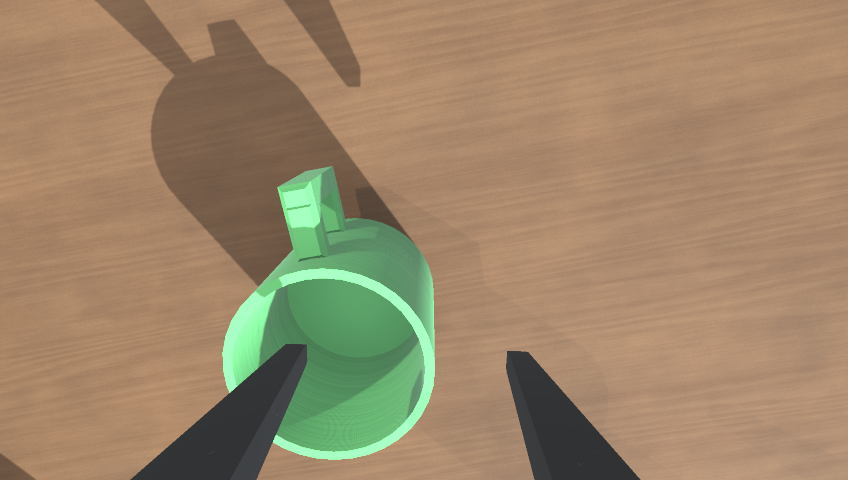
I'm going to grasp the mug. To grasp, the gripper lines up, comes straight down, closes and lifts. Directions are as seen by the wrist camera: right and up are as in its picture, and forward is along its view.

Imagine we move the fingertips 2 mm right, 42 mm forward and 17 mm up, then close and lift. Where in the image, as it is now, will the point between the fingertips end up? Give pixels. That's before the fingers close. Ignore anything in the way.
[414, 290]

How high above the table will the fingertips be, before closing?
48 mm

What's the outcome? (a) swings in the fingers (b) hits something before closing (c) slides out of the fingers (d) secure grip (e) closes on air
d
